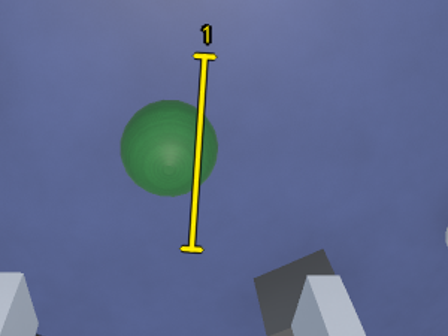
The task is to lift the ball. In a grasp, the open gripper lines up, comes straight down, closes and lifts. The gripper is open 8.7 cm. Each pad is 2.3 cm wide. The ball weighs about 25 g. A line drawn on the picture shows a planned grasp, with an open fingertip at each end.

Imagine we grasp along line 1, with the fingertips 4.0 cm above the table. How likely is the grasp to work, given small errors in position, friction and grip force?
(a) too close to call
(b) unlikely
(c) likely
b
